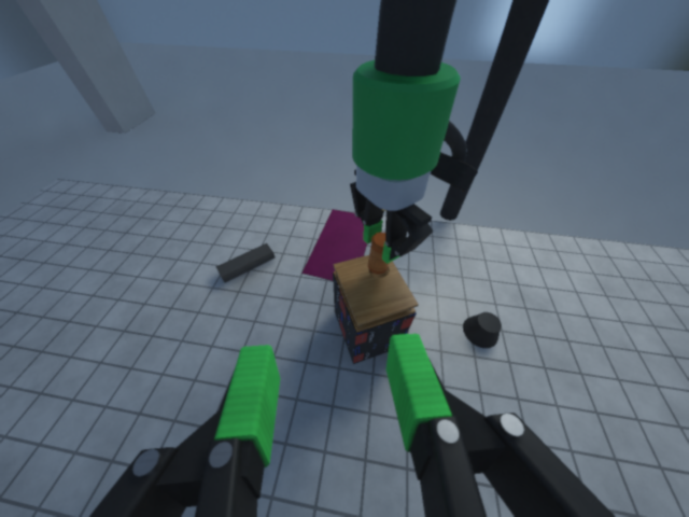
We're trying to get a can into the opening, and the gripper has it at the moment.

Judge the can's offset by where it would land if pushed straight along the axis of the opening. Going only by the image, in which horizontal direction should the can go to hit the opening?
Rightward

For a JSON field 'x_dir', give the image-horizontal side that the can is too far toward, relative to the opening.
left

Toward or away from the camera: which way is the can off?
Toward the camera

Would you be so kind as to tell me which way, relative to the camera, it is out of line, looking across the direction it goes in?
Toward the camera

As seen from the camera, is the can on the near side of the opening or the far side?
near
